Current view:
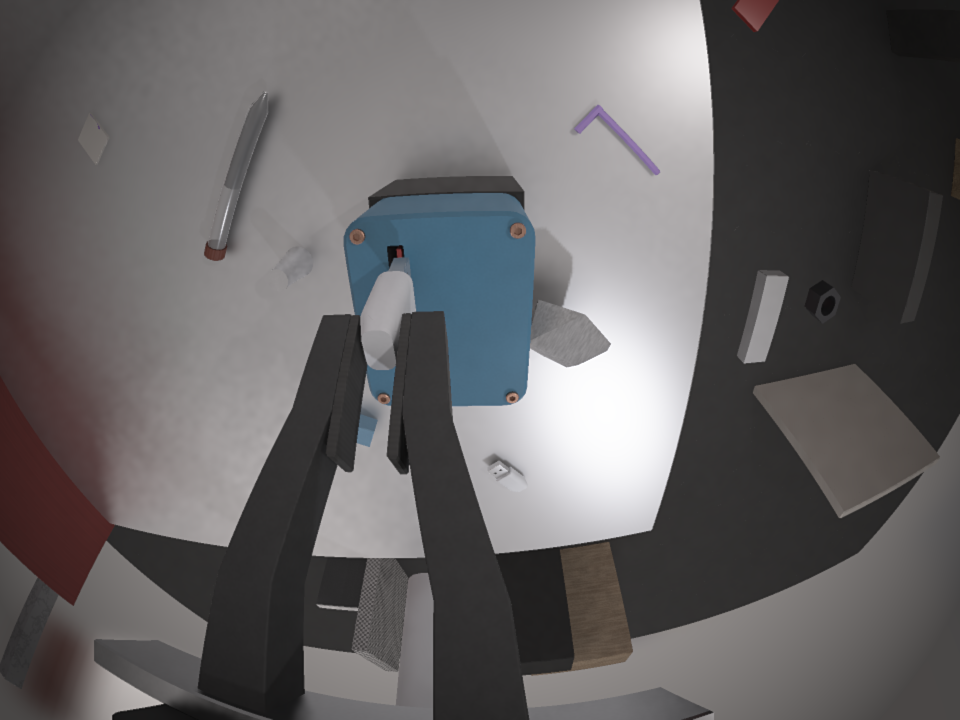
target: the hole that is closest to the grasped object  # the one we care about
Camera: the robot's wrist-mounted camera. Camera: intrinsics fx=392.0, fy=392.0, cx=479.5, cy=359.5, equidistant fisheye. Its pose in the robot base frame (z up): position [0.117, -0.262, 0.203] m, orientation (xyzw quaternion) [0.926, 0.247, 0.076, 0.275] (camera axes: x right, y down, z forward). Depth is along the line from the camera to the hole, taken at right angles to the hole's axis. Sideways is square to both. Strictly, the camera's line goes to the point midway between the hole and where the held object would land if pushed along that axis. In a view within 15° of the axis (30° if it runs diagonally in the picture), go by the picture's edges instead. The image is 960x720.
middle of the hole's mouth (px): (396, 265)
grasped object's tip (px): (403, 275)
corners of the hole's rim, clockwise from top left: (386, 245), (403, 245), (407, 284), (390, 284)
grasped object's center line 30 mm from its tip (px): (383, 335)
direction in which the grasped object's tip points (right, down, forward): [-0.01, -0.63, 0.78]
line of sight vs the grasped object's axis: 28 deg
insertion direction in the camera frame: [-0.01, -0.55, 0.84]
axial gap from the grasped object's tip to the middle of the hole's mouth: 4.8 mm
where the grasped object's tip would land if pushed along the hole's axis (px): (406, 270)
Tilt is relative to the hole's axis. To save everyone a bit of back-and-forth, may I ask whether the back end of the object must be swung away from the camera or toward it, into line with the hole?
Toward
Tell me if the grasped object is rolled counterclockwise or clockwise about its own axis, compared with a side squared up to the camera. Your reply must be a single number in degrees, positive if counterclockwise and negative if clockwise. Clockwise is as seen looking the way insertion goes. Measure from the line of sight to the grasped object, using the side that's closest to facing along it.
23
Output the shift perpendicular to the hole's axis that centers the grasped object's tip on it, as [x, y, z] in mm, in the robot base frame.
[-3.2, 0.1, 0.0]
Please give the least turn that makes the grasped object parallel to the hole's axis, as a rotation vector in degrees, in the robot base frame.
[-5, -3, 0]
